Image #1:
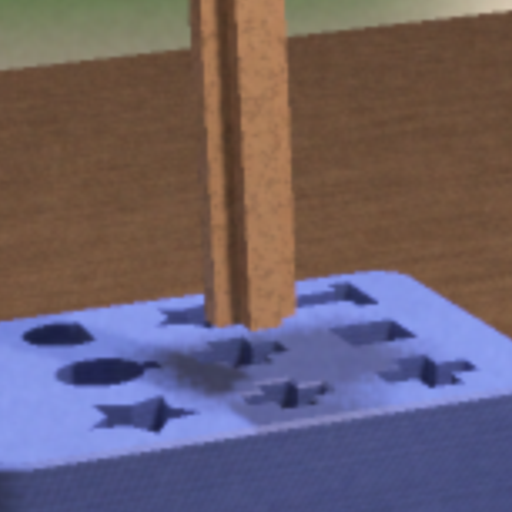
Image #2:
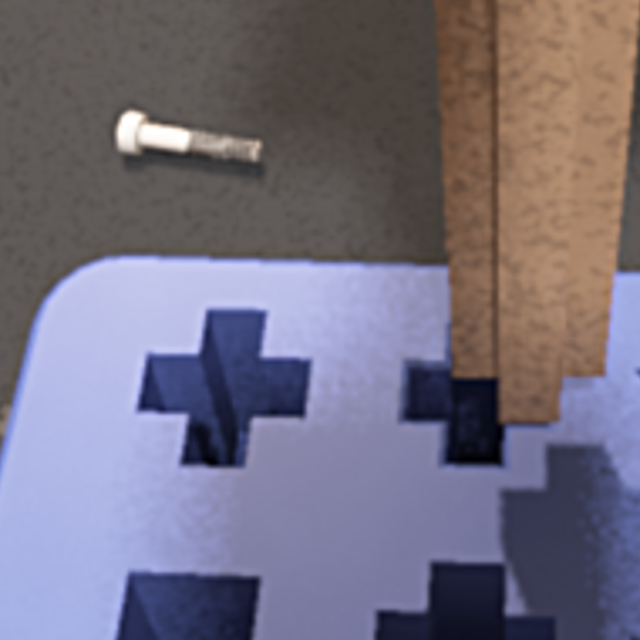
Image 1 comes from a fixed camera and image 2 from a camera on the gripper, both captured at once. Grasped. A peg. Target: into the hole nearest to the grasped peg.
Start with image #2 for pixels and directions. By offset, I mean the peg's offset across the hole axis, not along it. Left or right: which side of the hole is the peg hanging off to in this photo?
right
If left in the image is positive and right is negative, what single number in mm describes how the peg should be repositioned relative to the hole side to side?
+7.1 mm
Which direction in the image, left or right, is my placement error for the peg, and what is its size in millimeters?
Right, 7.1 mm
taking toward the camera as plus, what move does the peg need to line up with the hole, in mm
-2.8 mm
